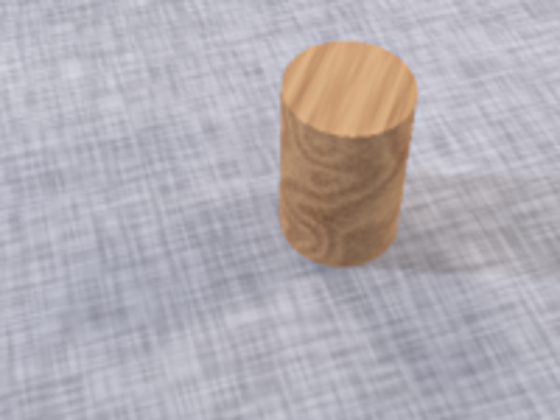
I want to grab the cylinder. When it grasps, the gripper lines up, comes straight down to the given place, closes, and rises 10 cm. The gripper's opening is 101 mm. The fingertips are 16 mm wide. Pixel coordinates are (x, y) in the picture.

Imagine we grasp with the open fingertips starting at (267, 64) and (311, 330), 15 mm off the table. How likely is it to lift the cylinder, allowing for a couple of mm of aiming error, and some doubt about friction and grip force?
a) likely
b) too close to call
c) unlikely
b
